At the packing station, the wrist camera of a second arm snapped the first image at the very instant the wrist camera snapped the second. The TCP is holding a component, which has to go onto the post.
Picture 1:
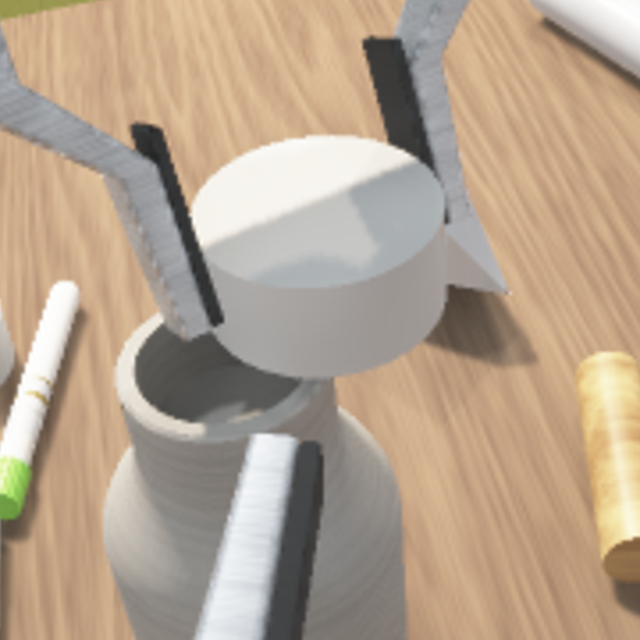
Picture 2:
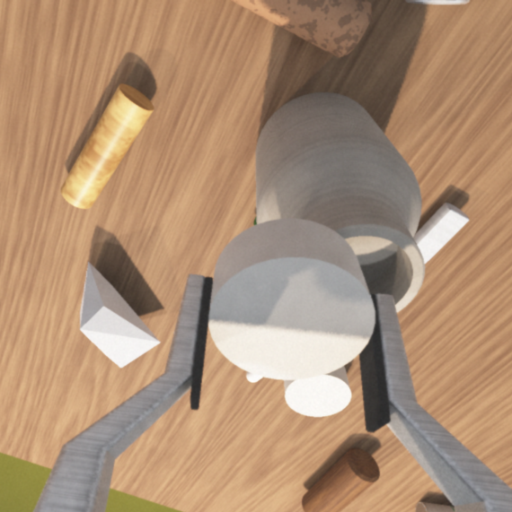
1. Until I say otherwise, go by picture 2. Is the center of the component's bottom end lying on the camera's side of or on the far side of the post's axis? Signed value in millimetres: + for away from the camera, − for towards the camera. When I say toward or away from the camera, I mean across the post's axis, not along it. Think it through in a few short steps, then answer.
Picture 2: leading end at [284, 280], post at [357, 280]
Picture 1: leading end at [325, 295], post at [221, 358]
Let g be the gap along the axis, d the offset away from picture 2's camera, and s the offset to the right in picture 2
s ≈ -18.1 mm
In picture 2 it looks -5.2 mm out along the axis: 0.62 g + 0.78 d + 0.09 s = -5.2
In picture 1 it looks 17.8 mm across the axis (right is positive): -0.67 d - 0.74 s = 17.8
Solving: g = 2.5 mm, d = -6.6 mm
So: -6.6
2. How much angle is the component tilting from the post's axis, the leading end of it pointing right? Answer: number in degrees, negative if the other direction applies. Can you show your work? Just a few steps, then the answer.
Leading end at [284, 280]
10 mm back along its center line: [287, 304]
If it were straight, that would be at [287, 304]
The difference has a component of 0.0 px right
At about 4.12 px/mm, that's 0.0 / 4.12 = 0.0 mm
Its tail end leans asin(0.0 / 10) = 0° that way
So: 0
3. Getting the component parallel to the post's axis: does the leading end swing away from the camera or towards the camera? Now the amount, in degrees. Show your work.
Leading end at [284, 280]
10 mm back along its center line: [287, 304]
If it were straight, that would be at [287, 304]
The difference has a component of 0.0 px towards the camera
At about 3.17 px/mm, that's 0.0 / 3.17 = 0.0 mm
Its tail end leans asin(0.0 / 10) = 0° that way
So: 0°
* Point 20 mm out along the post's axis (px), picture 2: [374, 332]
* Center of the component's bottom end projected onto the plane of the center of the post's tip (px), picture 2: [284, 275]
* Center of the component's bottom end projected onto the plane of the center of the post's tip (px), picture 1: [327, 307]
